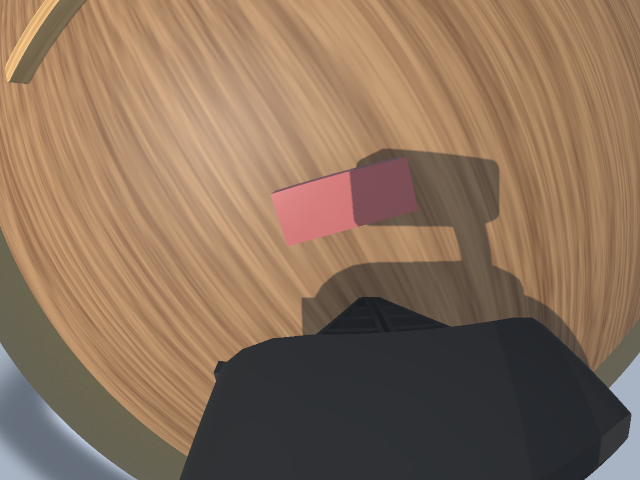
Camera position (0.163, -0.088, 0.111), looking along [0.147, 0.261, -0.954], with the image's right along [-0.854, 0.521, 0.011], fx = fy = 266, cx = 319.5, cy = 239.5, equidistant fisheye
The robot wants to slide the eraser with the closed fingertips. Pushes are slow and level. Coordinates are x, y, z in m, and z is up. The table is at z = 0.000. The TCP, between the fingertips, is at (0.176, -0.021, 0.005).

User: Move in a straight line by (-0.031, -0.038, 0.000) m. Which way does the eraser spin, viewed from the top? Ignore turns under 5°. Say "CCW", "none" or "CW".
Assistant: CCW

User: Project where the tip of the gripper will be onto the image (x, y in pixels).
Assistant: (391, 198)

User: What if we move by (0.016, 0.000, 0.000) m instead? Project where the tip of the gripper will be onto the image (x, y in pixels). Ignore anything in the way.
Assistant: (338, 319)

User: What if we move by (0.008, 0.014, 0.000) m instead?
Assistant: (366, 331)

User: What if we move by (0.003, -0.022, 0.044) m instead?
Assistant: (351, 330)
